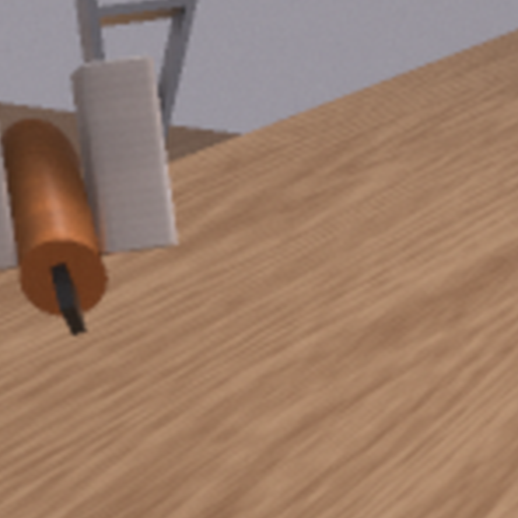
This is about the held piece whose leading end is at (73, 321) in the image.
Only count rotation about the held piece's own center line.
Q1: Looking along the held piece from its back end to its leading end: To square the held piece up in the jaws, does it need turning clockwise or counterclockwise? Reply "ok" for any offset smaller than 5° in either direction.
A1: Counterclockwise
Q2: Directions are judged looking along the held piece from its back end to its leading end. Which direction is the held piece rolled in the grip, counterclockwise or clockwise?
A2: Clockwise
